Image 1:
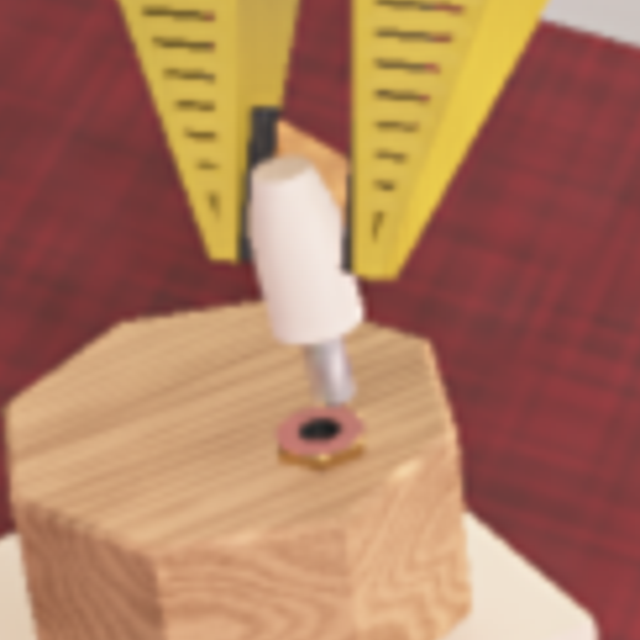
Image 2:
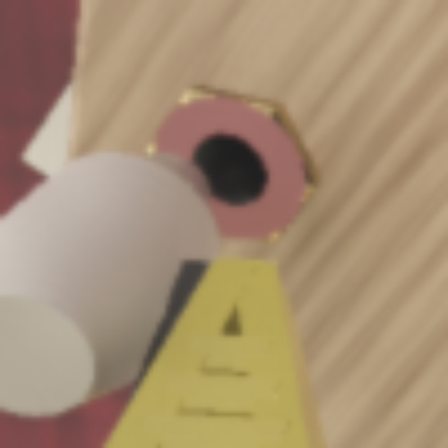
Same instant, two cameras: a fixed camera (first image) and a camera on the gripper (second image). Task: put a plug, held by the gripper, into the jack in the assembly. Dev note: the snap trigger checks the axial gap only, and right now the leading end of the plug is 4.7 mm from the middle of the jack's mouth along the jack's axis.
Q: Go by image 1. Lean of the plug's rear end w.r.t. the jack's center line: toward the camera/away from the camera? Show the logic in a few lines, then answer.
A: Tip at [335, 400]
30 mm back along its center line: [284, 182]
If it were straight, that would be at [310, 187]
The difference has a component of 9.2 px away from the camera
At about 3.95 px/mm, that's 9.2 / 3.95 = 2.3 mm
Its rear end leans asin(2.3 / 30) = 4° that way, so its tip points toward the camera
Final answer: Away

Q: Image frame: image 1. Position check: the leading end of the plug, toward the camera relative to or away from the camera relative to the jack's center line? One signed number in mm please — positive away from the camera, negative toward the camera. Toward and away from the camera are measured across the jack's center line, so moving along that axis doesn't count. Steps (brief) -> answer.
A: Image 1: tip at [335, 400], jack at [320, 430]
Image 2: tip at [173, 185], jack at [230, 169]
Let g be the gap along the axis, d the offset away from image 1's camera, and s the offset to the right in image 1
s ≈ 2.3 mm
In image 1 it looks 3.5 mm out along the axis: 0.85 g + 0.53 d = 3.5
In image 2 it looks -1.3 mm across the axis (down is positive): 0.98 d - 0.18 s = -1.3
Solving: g = 4.7 mm, d = -0.9 mm
Final answer: -0.9

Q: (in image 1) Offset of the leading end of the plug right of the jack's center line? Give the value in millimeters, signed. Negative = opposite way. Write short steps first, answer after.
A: Tip at [335, 400], jack at [320, 430]
Gap along the axis ≈ 4.7 mm
Pushed straight in, it lands at [339, 432]
Its miss has a component of 18.5 px right
Scale that way ≈ 7.96 px/mm
Offset = 18.5 / 7.96 = 2.3 mm
Final answer: 2.3

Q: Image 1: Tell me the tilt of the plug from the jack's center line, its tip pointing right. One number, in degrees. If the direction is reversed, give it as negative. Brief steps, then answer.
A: Tip at [335, 400]
30 mm back along its center line: [284, 182]
If it were straight, that would be at [310, 187]
The difference has a component of 24.7 px left
At about 8.31 px/mm, that's 24.7 / 8.31 = 3.0 mm
Its rear end leans asin(3.0 / 30) = 6° that way, so its tip points right
Final answer: 6
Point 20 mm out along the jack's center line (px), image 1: [303, 292]
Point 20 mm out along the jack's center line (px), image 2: [118, 248]
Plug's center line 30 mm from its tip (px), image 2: [32, 344]
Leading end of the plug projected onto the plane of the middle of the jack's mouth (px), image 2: [197, 169]

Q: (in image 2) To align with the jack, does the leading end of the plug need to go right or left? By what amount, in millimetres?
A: Right, 2.5 mm

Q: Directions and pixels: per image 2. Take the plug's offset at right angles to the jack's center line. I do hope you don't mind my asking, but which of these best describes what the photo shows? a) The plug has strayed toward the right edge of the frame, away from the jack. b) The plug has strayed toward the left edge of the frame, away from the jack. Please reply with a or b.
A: b
